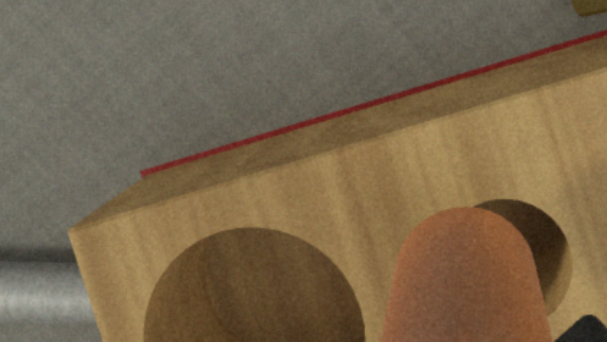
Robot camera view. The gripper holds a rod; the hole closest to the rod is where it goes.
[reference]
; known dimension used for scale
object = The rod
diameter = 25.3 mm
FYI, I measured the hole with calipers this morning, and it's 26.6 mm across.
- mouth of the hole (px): [505, 265]
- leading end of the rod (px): [465, 277]
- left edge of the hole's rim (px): [438, 261]
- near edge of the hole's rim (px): [508, 198]
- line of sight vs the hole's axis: 22°
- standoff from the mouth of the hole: 17.2 mm
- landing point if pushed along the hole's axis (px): [469, 242]

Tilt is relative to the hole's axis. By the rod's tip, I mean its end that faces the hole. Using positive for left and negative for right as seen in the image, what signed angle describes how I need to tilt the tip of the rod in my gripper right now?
-3°

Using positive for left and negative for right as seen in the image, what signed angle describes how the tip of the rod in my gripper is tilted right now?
3°

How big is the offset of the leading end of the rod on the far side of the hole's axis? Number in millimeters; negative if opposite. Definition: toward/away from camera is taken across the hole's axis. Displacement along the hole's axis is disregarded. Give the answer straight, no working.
-4.2

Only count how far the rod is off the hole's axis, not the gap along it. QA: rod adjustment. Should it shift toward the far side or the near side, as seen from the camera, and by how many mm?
Far side, 4.2 mm

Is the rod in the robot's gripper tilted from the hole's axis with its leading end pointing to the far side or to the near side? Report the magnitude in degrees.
far side, 1°
